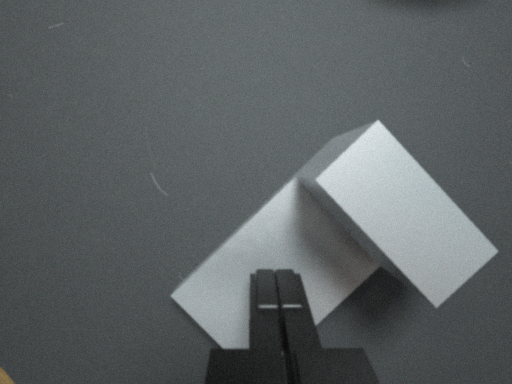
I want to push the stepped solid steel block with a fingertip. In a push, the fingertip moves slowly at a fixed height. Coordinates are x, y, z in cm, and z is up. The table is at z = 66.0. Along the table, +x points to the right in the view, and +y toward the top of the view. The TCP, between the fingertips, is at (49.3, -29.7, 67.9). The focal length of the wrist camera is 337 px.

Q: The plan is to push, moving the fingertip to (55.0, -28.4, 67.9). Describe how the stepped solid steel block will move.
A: It slides, and turns counterclockwise by about 20° (seen from above).
